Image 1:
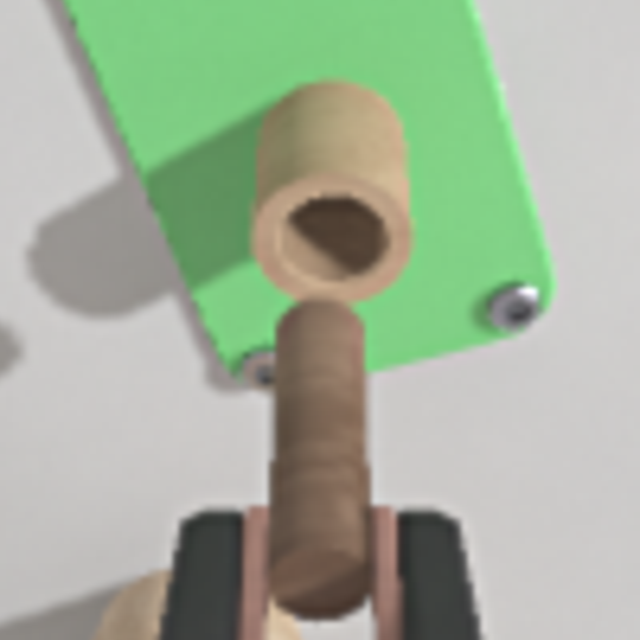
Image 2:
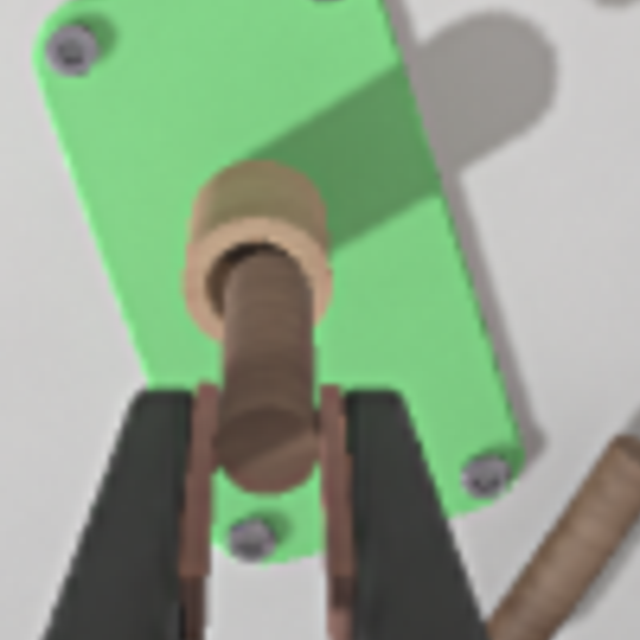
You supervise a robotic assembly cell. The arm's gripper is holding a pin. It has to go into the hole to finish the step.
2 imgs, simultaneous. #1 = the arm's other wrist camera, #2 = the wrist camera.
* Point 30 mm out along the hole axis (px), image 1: (334, 436)
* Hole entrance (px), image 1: (332, 241)

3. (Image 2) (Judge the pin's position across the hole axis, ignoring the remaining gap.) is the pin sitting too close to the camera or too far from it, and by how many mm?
too close to the camera, 4 mm

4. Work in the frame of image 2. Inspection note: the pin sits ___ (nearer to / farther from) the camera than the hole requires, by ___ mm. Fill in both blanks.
Nearer to, 4 mm
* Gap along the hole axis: 10 mm
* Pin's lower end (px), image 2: (268, 291)
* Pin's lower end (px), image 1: (320, 333)
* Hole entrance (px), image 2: (257, 286)
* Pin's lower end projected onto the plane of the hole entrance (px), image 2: (269, 254)
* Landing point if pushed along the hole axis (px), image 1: (320, 273)
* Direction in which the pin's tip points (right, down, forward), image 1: [0.00, -0.54, 0.84]
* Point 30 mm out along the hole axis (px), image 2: (254, 414)
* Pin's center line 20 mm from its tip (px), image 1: (320, 471)

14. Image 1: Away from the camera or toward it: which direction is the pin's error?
Away from the camera.

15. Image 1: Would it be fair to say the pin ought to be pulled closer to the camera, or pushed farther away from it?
pulled
